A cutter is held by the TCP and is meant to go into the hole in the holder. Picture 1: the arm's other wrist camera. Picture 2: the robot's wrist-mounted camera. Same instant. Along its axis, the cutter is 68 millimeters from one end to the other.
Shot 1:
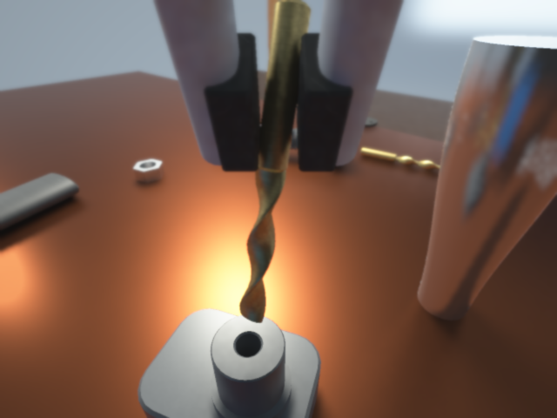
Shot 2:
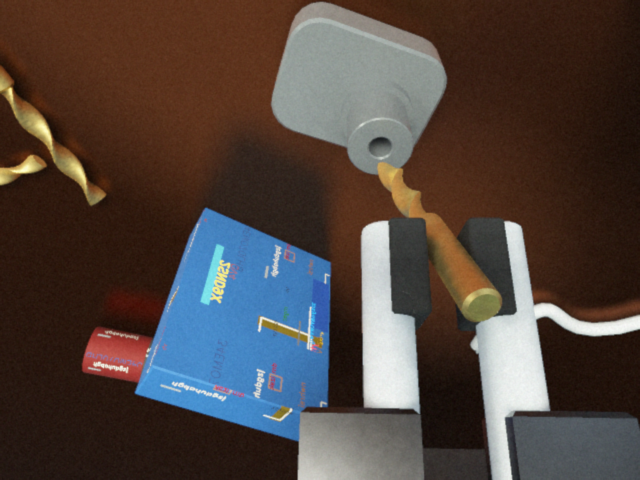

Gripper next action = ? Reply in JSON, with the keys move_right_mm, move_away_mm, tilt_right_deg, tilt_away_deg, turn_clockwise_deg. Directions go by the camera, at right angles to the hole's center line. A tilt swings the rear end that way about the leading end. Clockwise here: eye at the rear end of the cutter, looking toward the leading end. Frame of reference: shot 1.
{"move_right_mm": -1.3, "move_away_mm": 0.2, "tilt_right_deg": -10, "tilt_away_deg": -13, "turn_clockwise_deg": 0}
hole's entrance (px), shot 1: (248, 343)
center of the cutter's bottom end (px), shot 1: (251, 316)
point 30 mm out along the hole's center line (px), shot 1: (240, 260)
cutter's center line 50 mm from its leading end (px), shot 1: (279, 108)
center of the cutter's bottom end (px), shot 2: (387, 169)
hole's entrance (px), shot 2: (380, 148)
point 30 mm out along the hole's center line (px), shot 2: (387, 209)
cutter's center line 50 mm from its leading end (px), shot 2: (445, 253)
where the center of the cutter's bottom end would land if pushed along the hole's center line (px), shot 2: (384, 148)
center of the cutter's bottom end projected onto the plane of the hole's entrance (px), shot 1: (253, 344)
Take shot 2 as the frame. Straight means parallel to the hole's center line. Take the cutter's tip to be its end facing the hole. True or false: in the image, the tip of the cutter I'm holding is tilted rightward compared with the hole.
False
